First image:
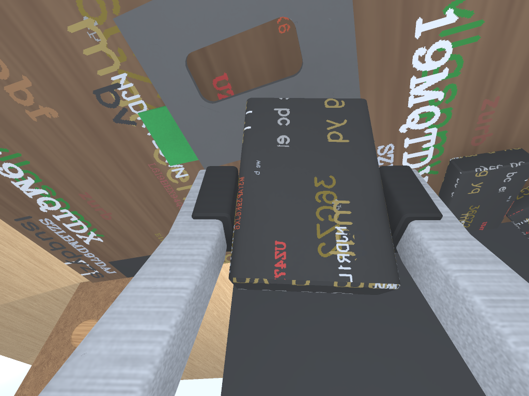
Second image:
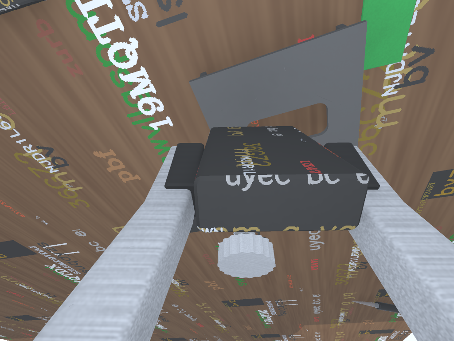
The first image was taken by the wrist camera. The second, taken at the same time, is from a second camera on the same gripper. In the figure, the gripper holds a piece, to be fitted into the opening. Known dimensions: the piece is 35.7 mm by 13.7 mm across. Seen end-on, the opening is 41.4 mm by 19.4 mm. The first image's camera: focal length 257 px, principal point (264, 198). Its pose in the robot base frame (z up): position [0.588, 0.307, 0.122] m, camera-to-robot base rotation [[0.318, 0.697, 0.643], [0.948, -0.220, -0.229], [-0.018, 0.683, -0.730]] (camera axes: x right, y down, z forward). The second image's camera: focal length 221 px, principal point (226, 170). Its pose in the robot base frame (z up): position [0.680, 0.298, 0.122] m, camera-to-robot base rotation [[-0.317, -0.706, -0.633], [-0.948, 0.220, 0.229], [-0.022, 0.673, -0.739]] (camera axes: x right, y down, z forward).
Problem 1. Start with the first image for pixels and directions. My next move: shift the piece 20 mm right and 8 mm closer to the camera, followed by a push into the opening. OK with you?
Not yet. That move goes the wrong way. Swing the piece's rear end 2 degrees right and 21 degrees closer to the camera, pivoting on its leading end. Turn it 18 degrees counterclockwise, as seen from its rear end. Move the piece 20 mm left and 8 mm closer to the camera. Then guide it straight in.

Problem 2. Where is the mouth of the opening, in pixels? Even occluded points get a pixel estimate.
(243, 64)

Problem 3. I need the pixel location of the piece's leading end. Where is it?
(304, 113)

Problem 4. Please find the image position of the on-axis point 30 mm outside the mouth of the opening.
(235, 97)

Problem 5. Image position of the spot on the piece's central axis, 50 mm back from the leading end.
(309, 275)

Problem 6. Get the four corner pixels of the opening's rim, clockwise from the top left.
(180, 56), (292, 12), (305, 72), (205, 106)

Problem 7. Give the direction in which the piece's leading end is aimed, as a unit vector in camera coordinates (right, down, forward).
[0.04, -0.90, 0.44]

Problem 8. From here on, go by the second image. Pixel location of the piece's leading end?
(252, 142)

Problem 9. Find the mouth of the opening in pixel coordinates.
(286, 128)

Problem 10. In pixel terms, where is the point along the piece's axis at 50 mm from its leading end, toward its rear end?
(277, 199)

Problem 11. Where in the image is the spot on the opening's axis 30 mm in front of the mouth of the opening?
(299, 165)

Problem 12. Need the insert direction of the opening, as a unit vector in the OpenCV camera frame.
[0.02, -0.67, 0.74]

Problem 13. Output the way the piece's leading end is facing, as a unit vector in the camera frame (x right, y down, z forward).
[-0.01, -0.37, 0.93]

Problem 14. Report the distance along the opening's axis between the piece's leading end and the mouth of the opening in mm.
24 mm

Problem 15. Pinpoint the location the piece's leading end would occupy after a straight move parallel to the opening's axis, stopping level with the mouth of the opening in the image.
(249, 115)

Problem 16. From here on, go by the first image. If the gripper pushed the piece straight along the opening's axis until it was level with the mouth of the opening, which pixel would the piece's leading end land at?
(298, 86)
